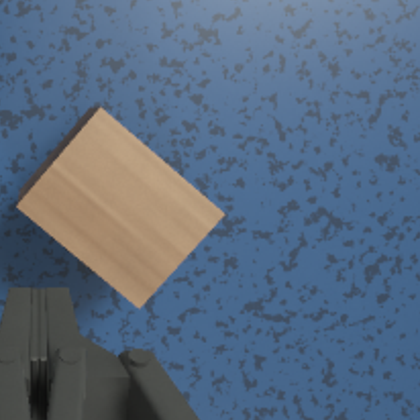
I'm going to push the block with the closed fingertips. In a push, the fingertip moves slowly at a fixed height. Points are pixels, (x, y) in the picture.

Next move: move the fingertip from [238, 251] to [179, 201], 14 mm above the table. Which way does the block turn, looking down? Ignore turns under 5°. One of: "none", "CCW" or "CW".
CCW
